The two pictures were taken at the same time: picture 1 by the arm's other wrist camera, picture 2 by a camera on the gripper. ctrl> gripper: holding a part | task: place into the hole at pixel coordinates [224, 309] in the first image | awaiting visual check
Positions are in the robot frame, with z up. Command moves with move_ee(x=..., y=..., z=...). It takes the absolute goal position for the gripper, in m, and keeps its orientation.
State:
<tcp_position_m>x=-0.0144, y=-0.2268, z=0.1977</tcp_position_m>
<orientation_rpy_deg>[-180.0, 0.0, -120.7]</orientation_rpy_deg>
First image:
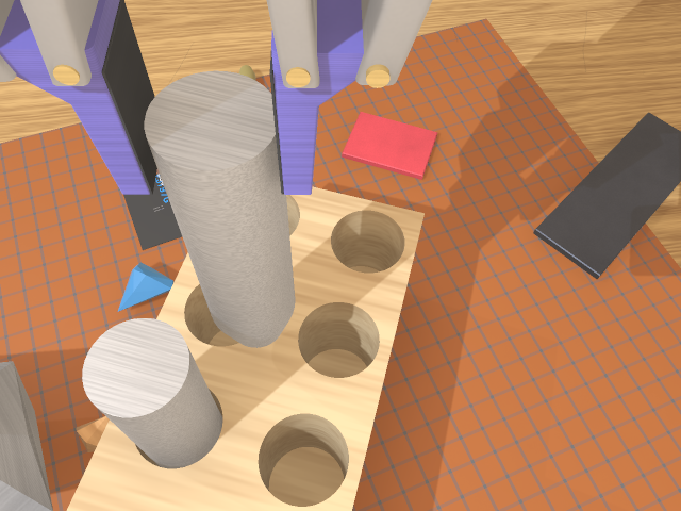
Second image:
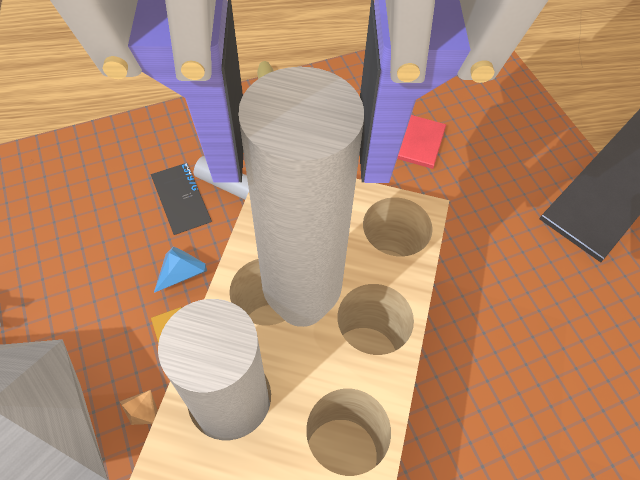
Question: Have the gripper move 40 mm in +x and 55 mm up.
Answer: move_ee(x=0.0256, y=-0.2268, z=0.2527)
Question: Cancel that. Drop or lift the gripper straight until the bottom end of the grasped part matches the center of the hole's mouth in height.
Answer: move_ee(x=-0.0144, y=-0.2268, z=0.1823)
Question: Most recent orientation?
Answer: [-180.0, 0.0, -120.7]
